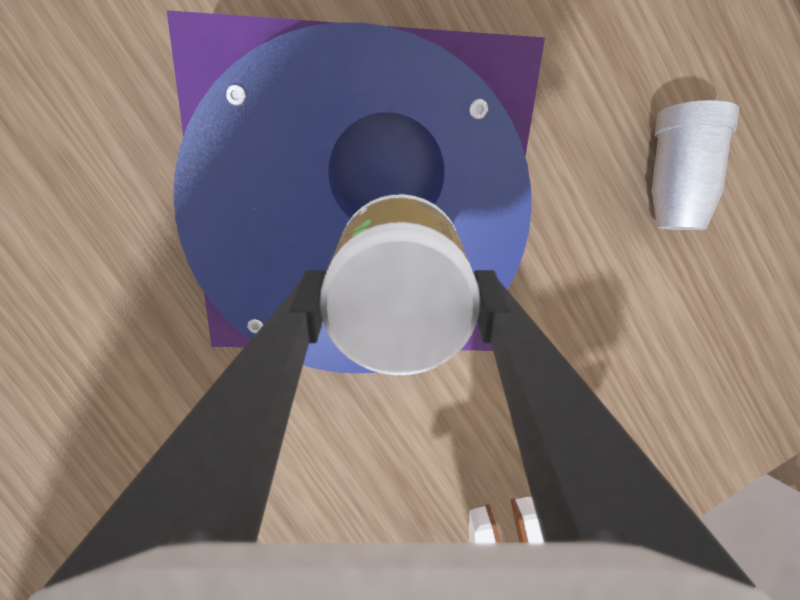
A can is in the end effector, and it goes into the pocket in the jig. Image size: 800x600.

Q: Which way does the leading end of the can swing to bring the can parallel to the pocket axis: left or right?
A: left
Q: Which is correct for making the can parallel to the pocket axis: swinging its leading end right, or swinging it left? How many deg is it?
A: left, 3.7°
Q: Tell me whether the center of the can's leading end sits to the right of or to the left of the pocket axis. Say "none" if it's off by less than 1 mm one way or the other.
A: right
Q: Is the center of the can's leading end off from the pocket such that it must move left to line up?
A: yes
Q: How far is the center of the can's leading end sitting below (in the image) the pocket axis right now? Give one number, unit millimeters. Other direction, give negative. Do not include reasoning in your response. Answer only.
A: +18.9
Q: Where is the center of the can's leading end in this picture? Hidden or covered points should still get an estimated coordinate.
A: (399, 253)
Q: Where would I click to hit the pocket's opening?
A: (386, 174)
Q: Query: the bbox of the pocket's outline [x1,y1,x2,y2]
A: [328, 112, 444, 230]
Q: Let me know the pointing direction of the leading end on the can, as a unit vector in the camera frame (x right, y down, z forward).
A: [0.00, -0.41, 0.91]
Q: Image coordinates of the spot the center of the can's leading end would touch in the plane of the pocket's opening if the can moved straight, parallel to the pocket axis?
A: (393, 222)
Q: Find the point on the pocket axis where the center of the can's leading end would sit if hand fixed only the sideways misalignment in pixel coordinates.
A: (391, 196)
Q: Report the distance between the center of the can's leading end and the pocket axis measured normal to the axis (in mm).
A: 19.1 mm
